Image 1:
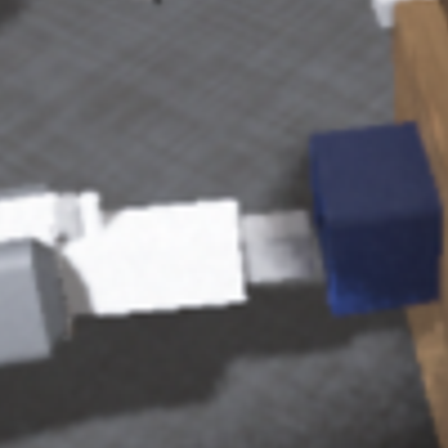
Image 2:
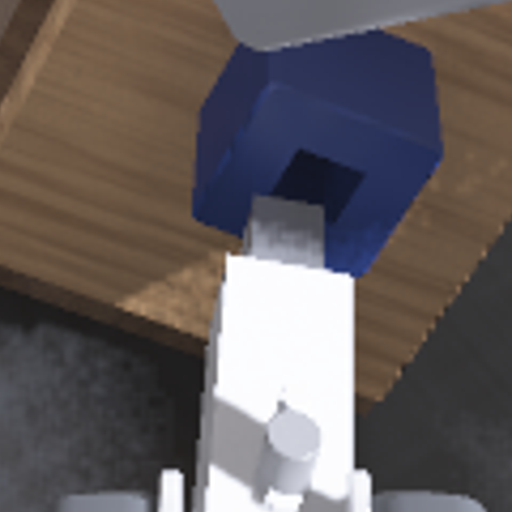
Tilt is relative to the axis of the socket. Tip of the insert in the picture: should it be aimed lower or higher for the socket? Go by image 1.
higher
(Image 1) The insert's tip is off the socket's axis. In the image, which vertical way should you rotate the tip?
Up
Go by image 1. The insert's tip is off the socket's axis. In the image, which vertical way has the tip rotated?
Down
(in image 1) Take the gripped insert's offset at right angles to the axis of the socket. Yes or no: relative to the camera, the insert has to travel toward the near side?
Yes
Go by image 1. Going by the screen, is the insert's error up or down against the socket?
The error is down on the screen.
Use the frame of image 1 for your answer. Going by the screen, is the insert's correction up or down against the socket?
The correction is up on the screen.
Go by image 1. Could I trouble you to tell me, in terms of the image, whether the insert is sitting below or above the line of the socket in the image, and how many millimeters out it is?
Below, 2.0 mm
